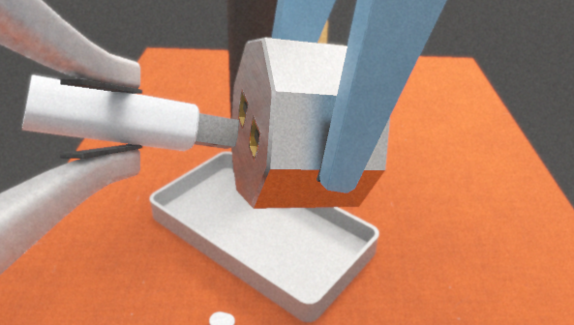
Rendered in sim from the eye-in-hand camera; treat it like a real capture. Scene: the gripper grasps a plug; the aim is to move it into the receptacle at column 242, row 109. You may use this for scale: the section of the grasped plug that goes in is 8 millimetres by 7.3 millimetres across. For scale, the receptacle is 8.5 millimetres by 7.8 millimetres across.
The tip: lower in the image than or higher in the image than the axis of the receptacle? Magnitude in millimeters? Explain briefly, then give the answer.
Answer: Tip at [232, 135], receptacle at [242, 109]
Gap along the axis ≈ 3.4 mm
Pushed straight in, it lands at [244, 135]
Its miss has a component of 25.6 px down in the image
Scale that way ≈ 3.51 px/mm
Offset = 25.6 / 3.51 = 7.3 mm
Answer: 7.3 mm lower
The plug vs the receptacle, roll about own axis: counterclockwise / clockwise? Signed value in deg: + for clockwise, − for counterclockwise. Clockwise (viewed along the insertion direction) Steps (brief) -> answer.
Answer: Across its tip, its midline runs from [231, 148] to [234, 122]
Matched to the receptacle, that would run from [228, 146] to [236, 123]
So it's rolled about 39° counterclockwise
Answer: -39
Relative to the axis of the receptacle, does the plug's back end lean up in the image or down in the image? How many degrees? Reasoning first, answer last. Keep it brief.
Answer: Tip at [232, 135]
50 mm back along its center line: [28, 103]
If it were straight, that would be at [28, 128]
The difference has a component of 25.0 px up in the image
At about 4.24 px/mm, that's 25.0 / 4.24 = 5.9 mm
Its back end leans asin(5.9 / 50) = 7° that way, so its tip points down in the image
Answer: 7 deg up
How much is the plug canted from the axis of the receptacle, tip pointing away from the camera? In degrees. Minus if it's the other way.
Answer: 9
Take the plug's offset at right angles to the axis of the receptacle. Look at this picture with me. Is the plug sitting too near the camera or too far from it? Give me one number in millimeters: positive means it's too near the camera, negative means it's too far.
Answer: +4.2 mm
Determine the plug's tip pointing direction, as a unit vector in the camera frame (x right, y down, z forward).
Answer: [0.85, 0.16, 0.50]
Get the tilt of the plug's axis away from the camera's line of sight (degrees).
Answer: 69
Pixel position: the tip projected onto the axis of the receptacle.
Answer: [230, 109]
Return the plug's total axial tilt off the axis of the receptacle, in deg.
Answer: 11
